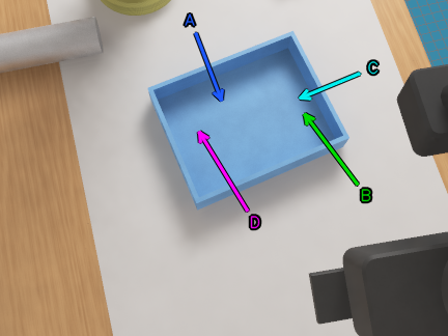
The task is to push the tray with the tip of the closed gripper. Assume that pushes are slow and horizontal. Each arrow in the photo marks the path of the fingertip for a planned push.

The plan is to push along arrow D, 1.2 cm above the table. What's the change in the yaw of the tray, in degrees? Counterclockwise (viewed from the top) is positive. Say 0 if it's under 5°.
-35

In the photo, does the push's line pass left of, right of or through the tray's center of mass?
Left of it

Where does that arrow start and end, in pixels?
From (247, 210) to (199, 132)
